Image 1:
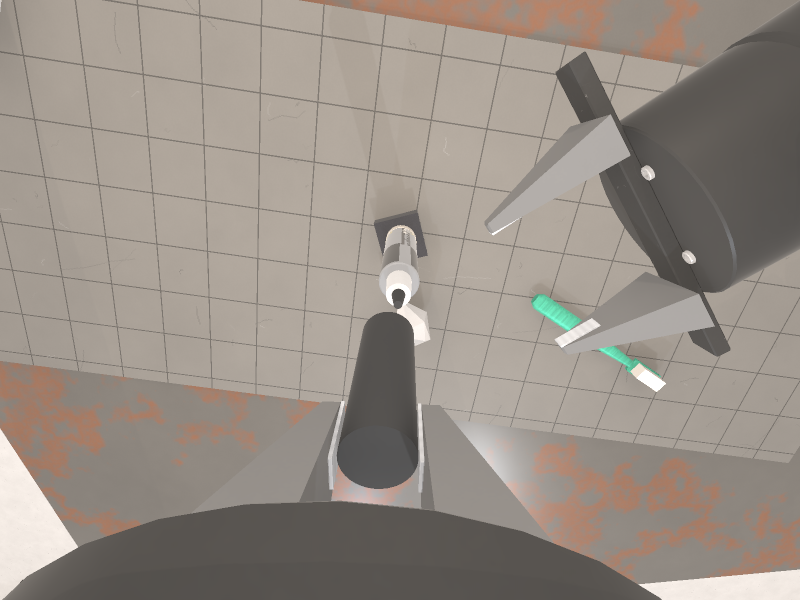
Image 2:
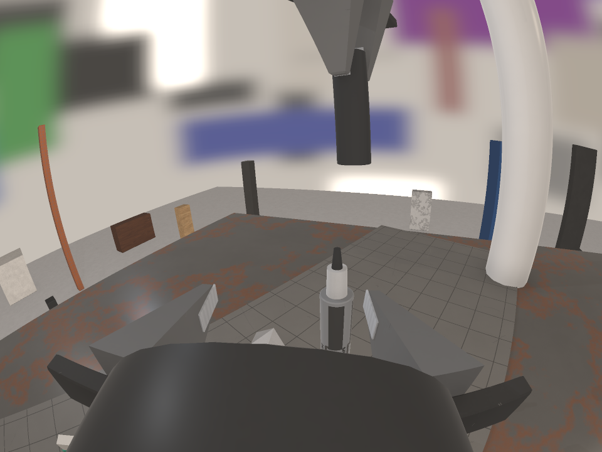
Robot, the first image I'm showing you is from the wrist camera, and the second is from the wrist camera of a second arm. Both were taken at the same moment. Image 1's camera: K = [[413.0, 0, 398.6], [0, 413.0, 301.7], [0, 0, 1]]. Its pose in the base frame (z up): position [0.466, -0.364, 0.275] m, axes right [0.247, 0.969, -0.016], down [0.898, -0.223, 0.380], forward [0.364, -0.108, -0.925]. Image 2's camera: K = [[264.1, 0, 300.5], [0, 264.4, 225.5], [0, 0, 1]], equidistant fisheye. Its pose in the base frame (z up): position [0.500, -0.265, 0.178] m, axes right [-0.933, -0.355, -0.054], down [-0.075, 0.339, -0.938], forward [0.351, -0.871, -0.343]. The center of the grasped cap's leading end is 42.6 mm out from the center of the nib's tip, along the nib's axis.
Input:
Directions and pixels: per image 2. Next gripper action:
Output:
Move the grasped cap 8.2 mm left and 1.6 mm to the far side. Then slide it straight on.
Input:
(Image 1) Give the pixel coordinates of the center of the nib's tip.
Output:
(397, 304)
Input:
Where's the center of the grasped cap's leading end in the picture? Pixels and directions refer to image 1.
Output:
(388, 334)
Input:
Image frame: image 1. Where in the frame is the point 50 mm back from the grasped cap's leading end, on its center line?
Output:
(377, 456)
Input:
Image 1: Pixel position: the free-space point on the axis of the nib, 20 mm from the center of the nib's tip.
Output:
(396, 326)
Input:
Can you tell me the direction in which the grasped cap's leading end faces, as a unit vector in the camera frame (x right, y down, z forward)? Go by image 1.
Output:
[0.02, -0.39, 0.92]
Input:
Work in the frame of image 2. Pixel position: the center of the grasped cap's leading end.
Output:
(354, 163)
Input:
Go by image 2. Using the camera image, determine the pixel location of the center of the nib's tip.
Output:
(337, 248)
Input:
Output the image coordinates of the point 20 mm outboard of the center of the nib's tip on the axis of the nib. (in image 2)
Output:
(336, 210)
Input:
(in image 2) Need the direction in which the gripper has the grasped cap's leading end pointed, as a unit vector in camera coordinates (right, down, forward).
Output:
[0.06, 0.94, 0.34]
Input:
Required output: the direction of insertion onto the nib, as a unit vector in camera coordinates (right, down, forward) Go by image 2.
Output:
[0.05, 0.94, 0.34]
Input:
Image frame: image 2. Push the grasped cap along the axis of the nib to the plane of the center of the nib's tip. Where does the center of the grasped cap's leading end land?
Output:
(353, 250)
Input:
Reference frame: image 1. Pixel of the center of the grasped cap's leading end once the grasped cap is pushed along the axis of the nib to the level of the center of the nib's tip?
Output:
(392, 286)
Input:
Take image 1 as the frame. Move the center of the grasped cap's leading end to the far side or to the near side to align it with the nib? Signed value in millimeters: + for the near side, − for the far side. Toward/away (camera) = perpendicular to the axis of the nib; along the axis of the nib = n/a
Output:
-7.9
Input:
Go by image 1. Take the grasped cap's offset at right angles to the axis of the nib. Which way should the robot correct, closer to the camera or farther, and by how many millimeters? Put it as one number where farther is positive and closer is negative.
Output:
+7.9 mm
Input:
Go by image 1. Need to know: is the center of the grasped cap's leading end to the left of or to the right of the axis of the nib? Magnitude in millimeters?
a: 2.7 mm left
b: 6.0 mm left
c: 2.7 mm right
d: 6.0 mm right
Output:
a
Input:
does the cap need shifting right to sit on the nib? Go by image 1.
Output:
yes
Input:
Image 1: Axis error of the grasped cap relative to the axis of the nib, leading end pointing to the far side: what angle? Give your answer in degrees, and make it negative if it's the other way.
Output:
-1
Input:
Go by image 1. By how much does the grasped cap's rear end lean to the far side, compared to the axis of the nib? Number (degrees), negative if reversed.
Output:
1
